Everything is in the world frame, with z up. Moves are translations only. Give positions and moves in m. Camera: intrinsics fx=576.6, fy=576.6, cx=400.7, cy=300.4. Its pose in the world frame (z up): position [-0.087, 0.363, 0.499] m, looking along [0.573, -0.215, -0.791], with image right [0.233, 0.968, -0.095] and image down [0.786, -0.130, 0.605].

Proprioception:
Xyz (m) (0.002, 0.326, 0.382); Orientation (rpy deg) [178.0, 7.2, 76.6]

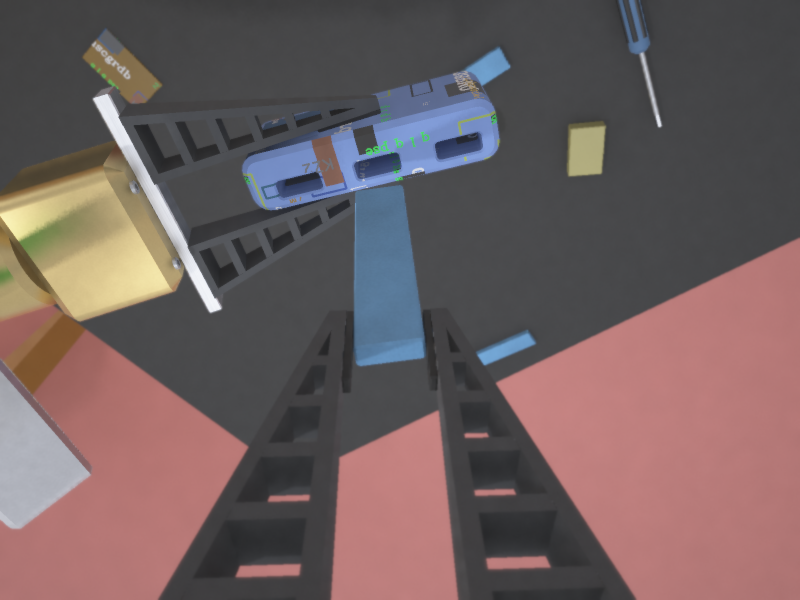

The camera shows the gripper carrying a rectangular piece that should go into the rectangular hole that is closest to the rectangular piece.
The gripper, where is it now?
(0.002, 0.326, 0.382)

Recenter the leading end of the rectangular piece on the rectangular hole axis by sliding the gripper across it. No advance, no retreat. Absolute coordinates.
(0.000, 0.326, 0.382)
